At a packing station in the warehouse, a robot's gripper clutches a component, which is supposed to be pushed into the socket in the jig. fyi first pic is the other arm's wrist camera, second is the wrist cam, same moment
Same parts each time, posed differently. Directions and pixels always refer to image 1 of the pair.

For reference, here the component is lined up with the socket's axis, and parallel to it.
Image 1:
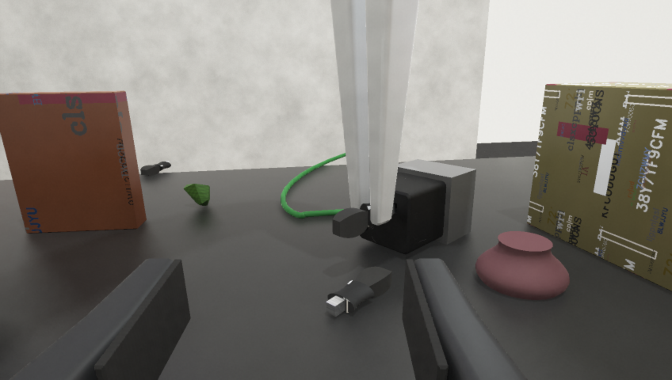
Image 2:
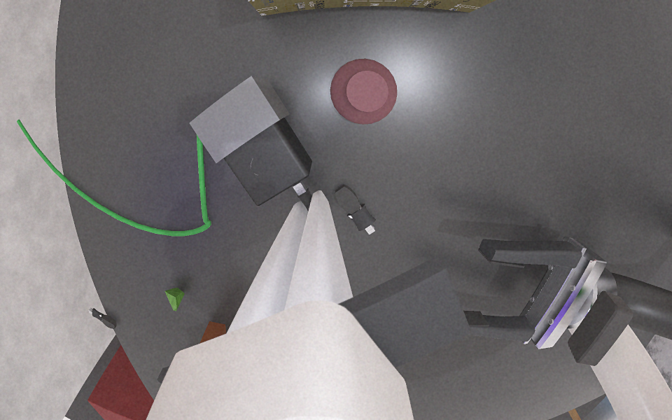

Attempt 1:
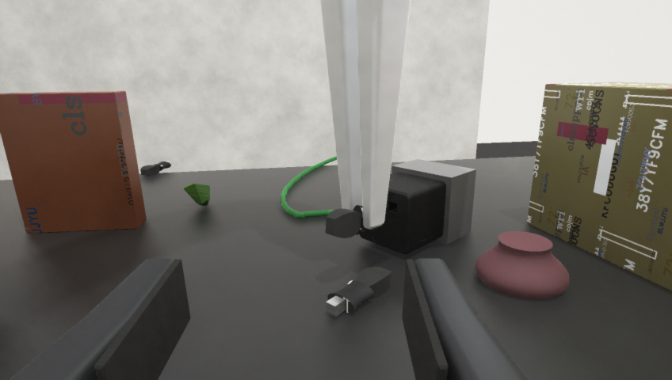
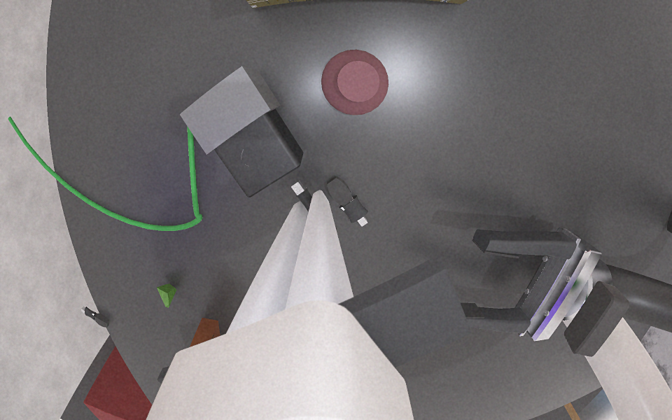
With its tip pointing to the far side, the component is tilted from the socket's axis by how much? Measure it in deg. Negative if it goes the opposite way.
7.7

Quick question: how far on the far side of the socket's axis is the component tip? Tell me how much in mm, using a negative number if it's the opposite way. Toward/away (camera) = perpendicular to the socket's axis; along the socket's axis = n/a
1

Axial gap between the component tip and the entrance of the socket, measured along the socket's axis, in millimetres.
9 mm
